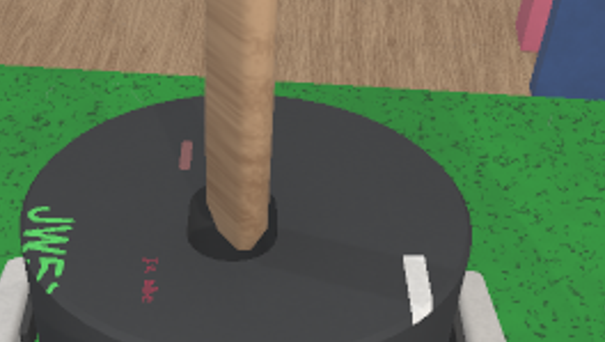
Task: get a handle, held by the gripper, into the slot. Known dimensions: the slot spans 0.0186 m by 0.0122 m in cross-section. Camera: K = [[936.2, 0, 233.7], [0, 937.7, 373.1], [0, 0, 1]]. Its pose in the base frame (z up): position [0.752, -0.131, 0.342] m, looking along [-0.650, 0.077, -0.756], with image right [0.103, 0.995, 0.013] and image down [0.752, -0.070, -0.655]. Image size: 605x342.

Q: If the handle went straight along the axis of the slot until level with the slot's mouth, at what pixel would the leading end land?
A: [235, 237]
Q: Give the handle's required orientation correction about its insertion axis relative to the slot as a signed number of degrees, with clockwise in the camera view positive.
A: 34°
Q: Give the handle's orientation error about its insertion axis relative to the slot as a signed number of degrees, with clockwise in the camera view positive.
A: -34°
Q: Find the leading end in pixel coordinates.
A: [235, 236]
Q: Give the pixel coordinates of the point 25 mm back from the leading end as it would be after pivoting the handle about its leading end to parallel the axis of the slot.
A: [239, 60]
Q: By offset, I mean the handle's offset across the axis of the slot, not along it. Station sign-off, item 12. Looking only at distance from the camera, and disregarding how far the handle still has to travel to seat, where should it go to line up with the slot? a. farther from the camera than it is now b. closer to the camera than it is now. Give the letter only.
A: a
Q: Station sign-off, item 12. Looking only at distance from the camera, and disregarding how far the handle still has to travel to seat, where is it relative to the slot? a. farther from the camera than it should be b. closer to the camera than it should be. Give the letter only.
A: b
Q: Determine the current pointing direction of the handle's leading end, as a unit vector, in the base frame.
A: [0.07, -0.01, -1.00]
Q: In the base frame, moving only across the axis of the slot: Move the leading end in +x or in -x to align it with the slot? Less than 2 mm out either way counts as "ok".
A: -x
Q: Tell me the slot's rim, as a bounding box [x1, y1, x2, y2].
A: [186, 180, 276, 261]
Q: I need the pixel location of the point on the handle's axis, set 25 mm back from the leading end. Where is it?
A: [239, 60]
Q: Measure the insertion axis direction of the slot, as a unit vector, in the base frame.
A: [0.07, -0.01, -1.00]
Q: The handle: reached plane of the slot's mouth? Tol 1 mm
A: yes
